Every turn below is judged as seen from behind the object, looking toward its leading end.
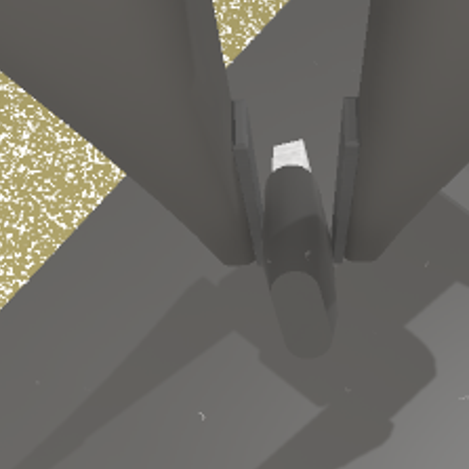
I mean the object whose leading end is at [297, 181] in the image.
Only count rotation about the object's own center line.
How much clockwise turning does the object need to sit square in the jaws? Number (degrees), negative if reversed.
12
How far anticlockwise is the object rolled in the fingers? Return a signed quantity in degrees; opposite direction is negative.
12
